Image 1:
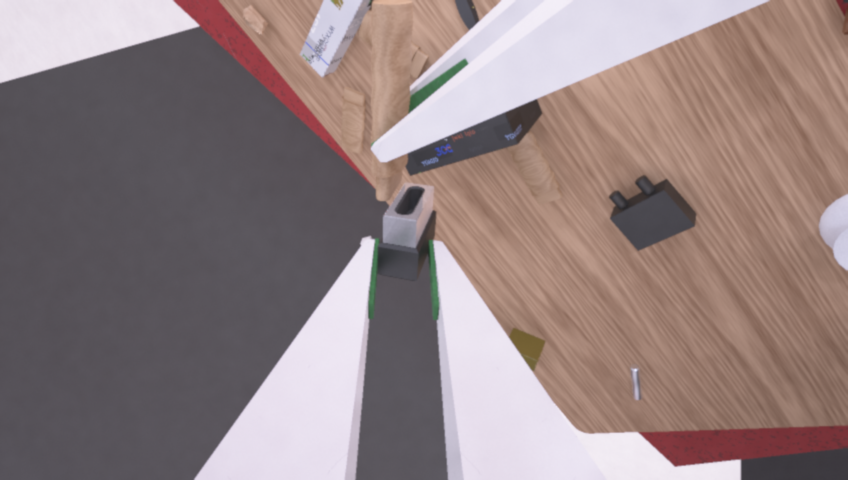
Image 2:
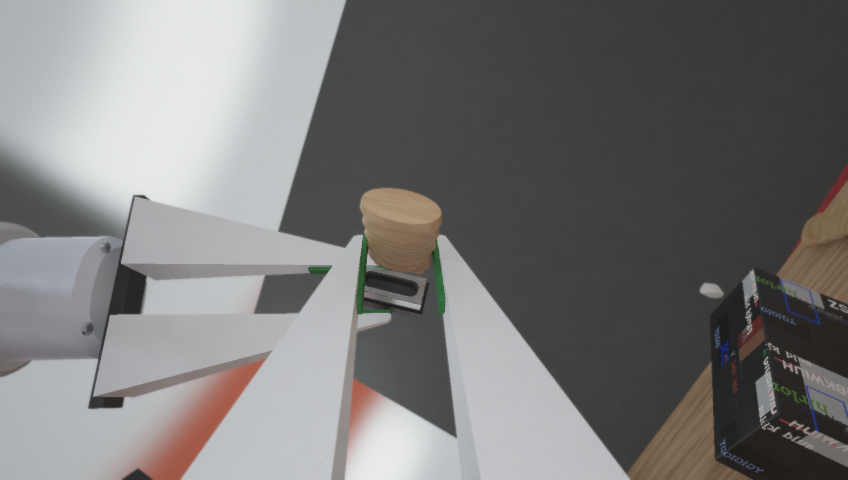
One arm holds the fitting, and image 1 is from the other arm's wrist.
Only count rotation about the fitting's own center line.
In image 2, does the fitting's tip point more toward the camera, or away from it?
Away

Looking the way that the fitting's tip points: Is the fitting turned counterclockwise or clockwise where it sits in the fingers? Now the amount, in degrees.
Clockwise, 13°

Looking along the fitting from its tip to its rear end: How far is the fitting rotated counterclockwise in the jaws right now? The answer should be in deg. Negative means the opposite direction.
13

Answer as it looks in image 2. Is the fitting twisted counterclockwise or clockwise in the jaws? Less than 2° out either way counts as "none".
Clockwise
